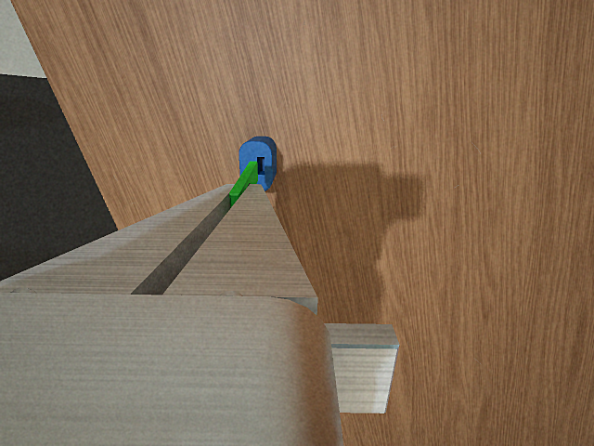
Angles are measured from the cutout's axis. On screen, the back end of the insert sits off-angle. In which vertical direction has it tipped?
Down

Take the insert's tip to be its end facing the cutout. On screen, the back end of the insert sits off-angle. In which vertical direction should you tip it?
Up

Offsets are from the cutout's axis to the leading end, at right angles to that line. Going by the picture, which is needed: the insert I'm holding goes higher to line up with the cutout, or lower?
lower
